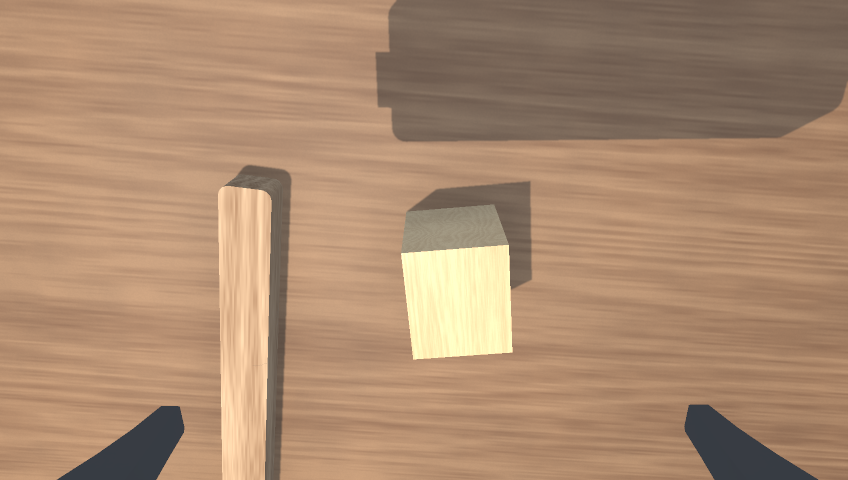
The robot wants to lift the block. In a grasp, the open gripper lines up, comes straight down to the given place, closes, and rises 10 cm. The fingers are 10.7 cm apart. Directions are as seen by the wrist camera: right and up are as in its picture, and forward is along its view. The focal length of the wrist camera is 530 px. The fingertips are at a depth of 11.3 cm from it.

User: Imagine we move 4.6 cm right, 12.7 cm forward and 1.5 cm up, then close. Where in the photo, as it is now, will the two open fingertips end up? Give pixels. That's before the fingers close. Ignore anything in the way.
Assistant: [411, 289] and [649, 288]

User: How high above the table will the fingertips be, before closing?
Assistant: 3.7 cm

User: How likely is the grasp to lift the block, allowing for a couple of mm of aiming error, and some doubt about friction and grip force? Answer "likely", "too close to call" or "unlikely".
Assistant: too close to call

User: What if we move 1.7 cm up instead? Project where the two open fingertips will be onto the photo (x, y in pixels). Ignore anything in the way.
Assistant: [182, 336] and [686, 333]

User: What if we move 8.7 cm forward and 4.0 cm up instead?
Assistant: [286, 233] and [571, 231]

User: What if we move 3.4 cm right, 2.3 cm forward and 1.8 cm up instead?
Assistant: [353, 317] and [775, 315]

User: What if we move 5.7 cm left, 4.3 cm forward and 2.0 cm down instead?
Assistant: [55, 436] and [417, 436]

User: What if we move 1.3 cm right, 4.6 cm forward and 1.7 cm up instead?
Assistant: [293, 310] and [651, 308]

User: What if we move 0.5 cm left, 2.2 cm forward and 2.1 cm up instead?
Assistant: [201, 307] and [621, 304]

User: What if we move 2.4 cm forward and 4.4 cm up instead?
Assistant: [224, 214] and [640, 211]
